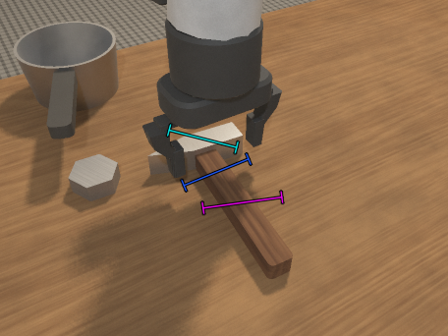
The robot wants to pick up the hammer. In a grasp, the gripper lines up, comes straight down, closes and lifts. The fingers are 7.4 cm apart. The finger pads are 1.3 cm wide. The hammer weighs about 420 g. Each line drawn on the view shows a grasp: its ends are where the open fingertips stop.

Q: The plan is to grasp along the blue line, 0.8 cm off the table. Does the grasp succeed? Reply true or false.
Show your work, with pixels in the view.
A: Open fingertips: (183, 185) and (248, 159)
Way in: clear.
The fingers overlap it by 1.1 cm from their tips.
Width at the pads: 2.2 cm
Once gripped, the pads press on it head-on.
Weight: about 420 g
Center of mass: (206, 153), 2.6 cm horizontally from the middle of where it's gripped
The pads can hold that.
Answer: true
